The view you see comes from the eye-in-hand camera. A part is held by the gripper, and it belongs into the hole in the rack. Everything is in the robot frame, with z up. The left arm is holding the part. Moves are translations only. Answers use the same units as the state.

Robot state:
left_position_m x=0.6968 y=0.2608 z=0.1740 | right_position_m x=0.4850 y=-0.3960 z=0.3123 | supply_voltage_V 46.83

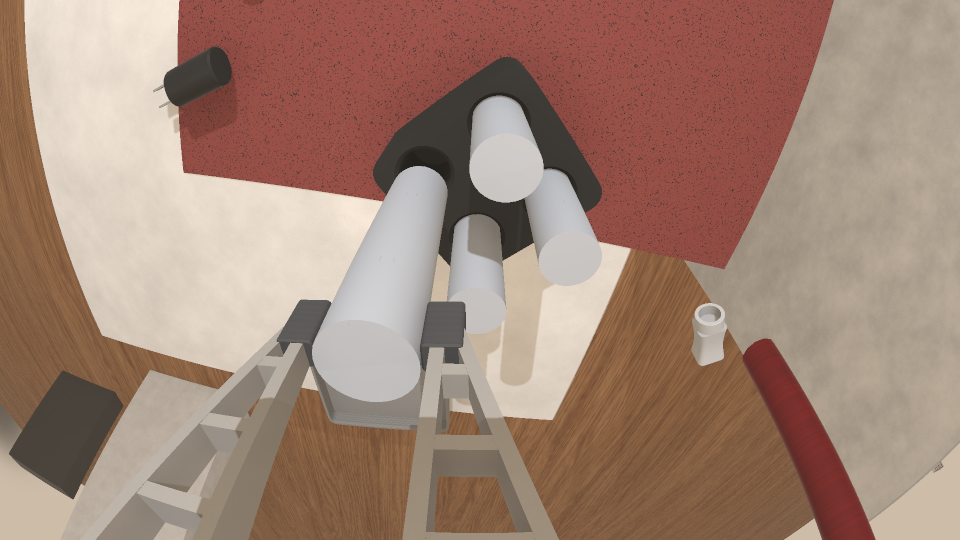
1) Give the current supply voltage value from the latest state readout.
46.83 V
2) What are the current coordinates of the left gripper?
x=0.6968 y=0.2608 z=0.1740
